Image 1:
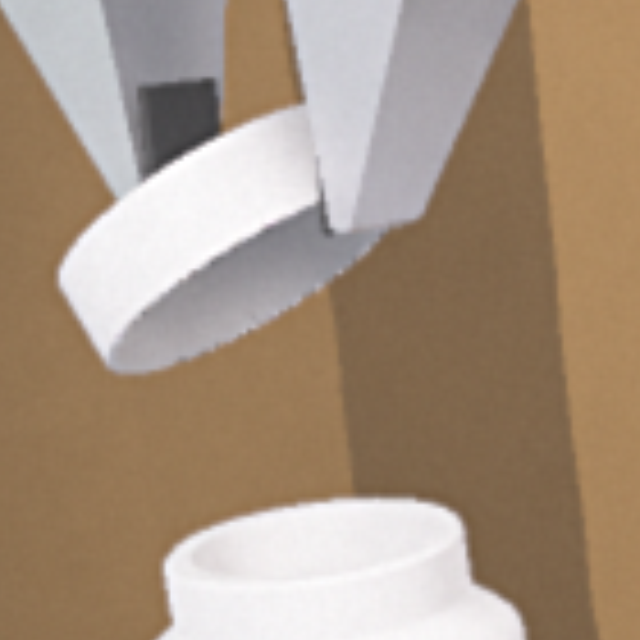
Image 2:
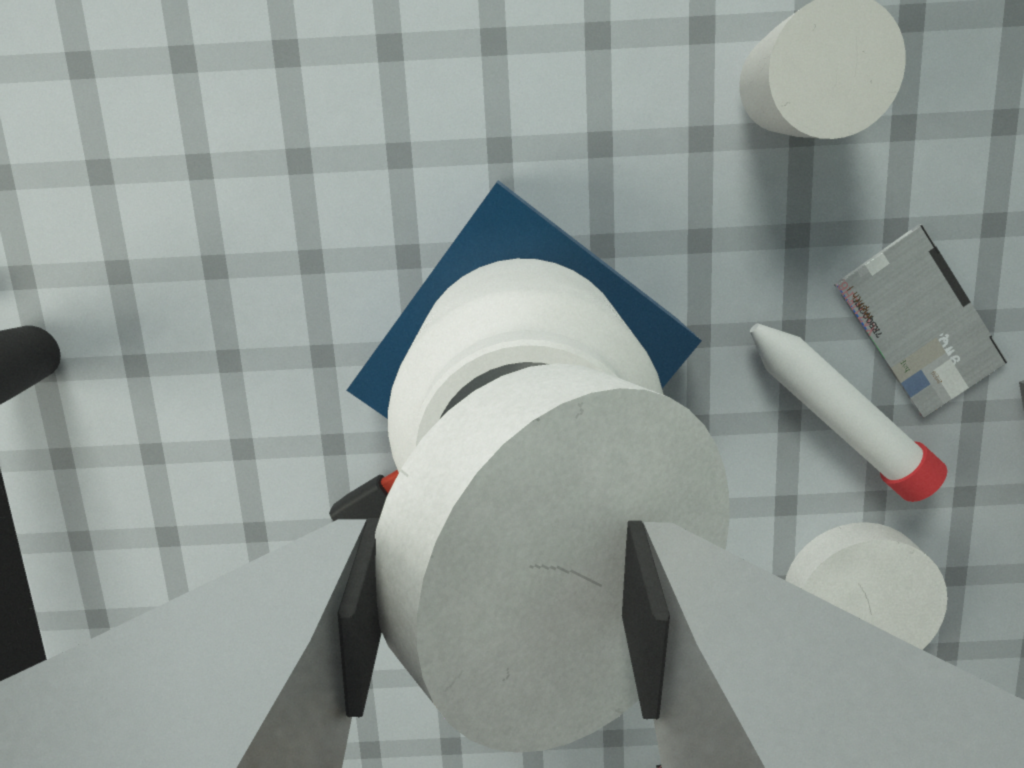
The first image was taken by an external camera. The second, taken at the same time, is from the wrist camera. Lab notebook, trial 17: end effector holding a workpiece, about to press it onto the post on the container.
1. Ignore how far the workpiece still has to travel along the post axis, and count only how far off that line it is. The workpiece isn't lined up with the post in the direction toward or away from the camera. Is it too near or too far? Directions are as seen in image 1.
Too near
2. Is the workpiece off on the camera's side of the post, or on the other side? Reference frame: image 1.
the camera's side
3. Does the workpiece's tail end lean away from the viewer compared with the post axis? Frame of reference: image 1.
yes
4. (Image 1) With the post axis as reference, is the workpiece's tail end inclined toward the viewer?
no
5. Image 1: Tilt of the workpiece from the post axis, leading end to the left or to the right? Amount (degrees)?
21° right
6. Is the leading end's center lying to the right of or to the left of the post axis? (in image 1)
left
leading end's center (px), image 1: (258, 280)
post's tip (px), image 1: (312, 540)
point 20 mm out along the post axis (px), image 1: (292, 410)
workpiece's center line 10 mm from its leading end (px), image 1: (223, 221)
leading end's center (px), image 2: (533, 533)
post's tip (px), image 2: (529, 456)
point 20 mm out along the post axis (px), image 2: (531, 497)
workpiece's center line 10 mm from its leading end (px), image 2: (575, 563)
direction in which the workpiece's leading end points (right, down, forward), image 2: [-0.54, -0.25, 0.80]
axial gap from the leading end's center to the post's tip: 40.0 mm
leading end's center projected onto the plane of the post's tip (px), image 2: (527, 440)
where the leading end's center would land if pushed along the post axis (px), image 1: (300, 546)
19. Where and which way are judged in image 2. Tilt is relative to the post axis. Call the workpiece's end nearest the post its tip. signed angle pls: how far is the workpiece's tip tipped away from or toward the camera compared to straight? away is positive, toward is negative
-4°
